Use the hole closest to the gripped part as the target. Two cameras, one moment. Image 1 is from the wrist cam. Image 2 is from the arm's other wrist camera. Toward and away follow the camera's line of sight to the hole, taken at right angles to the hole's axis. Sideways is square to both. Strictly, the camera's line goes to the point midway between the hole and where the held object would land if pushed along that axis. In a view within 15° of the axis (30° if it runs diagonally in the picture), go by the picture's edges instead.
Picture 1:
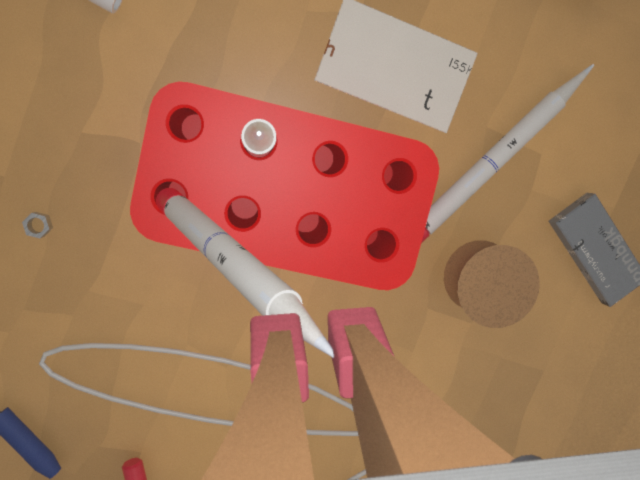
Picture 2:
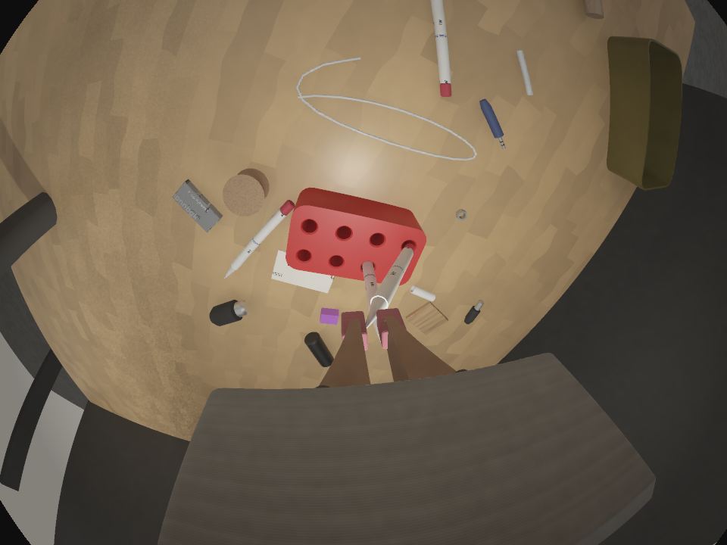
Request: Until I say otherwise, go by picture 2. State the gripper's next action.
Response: Swing the gripped part's rear end 15° to the right and 22° further from the camera, pivoting on its leading end. Then slide it straight in.
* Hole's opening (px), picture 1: (169, 197)
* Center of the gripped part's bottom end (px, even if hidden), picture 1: (168, 199)
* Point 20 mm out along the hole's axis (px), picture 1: (160, 201)
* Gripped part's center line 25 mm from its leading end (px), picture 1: (190, 220)
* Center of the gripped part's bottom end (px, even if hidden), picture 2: (409, 248)
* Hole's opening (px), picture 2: (408, 246)
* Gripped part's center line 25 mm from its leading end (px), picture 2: (404, 258)
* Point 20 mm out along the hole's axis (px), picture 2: (414, 260)
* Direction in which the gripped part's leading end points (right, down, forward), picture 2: [0.29, -0.39, 0.88]
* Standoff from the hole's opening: 3.7 mm
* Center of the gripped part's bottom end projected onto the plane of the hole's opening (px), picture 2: (408, 246)
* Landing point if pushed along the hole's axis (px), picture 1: (169, 198)

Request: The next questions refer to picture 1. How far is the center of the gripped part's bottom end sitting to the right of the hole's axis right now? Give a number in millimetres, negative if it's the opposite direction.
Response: +0.1
